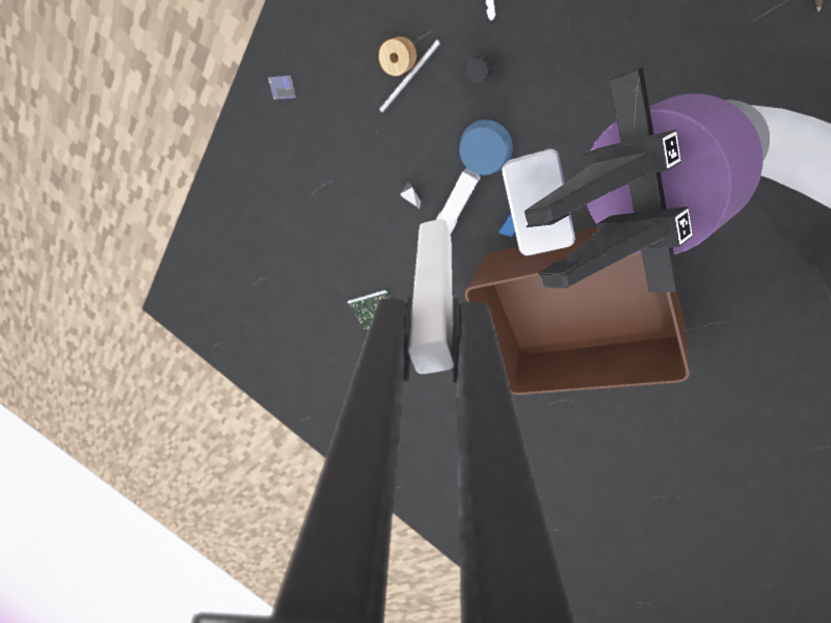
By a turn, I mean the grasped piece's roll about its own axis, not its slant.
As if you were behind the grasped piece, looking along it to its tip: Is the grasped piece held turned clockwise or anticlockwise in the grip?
anticlockwise

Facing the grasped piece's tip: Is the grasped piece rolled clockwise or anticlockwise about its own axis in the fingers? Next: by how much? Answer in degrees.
clockwise, 16°
